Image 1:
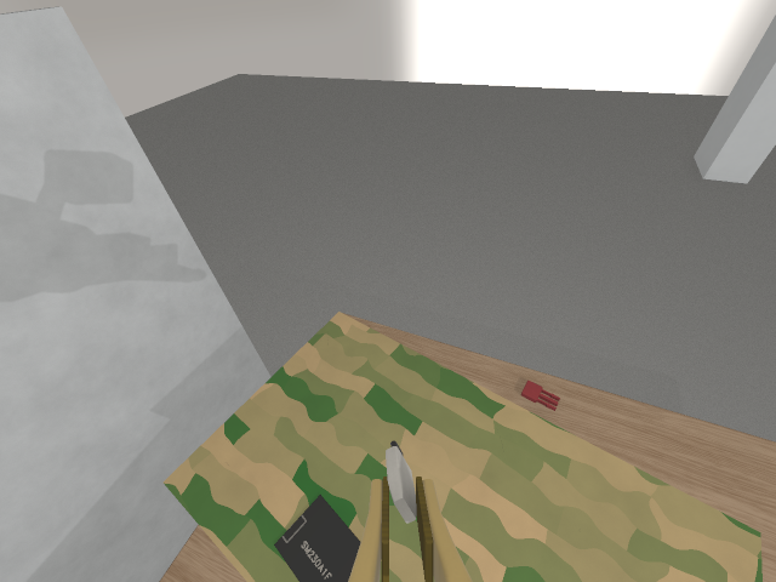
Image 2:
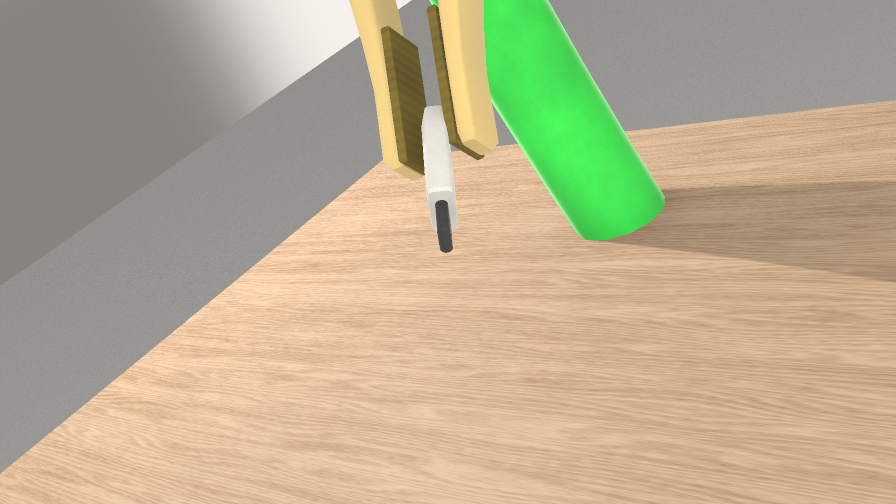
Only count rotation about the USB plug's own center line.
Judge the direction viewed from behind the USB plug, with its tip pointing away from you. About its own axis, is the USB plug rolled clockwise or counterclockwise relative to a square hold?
counterclockwise
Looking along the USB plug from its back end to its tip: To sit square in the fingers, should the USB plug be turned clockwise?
yes
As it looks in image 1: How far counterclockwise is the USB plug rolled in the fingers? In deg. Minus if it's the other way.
26.9
